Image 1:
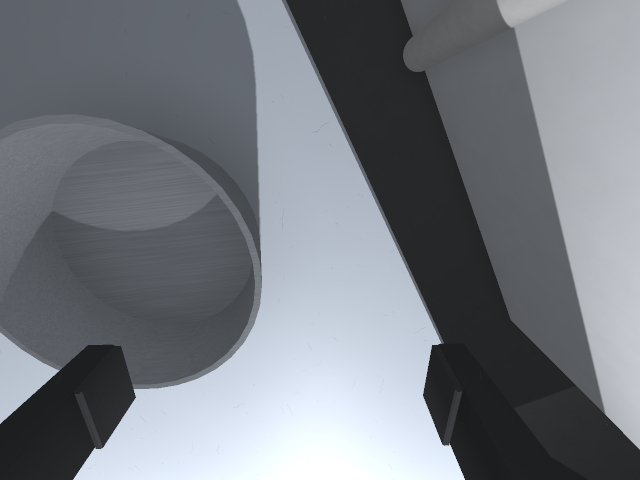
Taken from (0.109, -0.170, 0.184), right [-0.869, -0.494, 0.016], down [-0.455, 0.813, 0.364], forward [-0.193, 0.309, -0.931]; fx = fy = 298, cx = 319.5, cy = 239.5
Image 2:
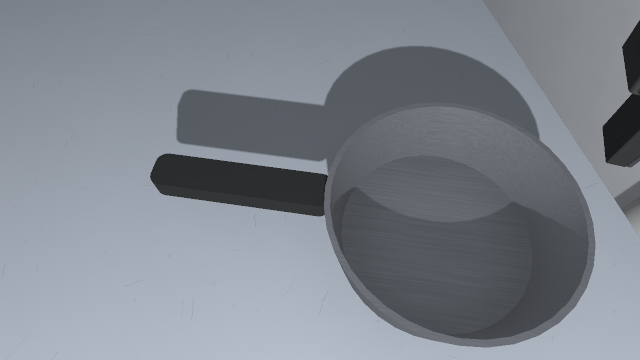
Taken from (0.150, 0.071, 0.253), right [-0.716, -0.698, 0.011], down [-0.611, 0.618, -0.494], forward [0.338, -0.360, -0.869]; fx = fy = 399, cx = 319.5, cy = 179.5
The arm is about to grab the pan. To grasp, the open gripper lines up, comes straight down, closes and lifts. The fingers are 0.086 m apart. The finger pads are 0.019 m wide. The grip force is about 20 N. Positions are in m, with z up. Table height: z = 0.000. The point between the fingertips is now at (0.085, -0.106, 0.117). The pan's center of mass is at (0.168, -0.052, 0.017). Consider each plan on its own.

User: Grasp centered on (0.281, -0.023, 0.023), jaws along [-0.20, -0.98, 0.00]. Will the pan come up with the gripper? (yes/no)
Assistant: no

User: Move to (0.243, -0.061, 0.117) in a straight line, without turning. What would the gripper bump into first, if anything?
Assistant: Nothing

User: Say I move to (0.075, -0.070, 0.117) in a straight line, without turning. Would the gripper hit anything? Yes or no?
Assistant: No
